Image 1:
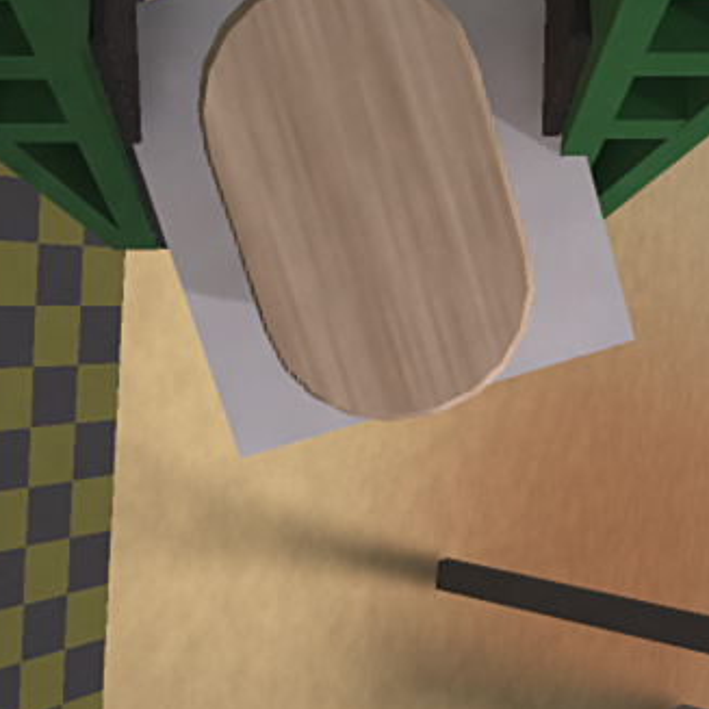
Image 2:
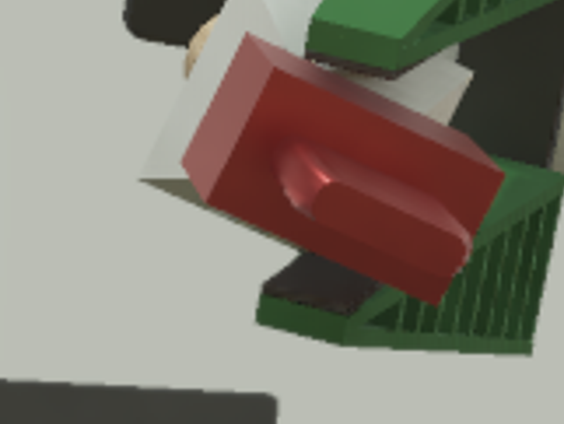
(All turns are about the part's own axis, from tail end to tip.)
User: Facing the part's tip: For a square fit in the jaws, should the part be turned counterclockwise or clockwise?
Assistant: Counterclockwise

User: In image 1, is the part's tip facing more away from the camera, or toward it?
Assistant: Away

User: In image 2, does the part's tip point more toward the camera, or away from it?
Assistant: Toward
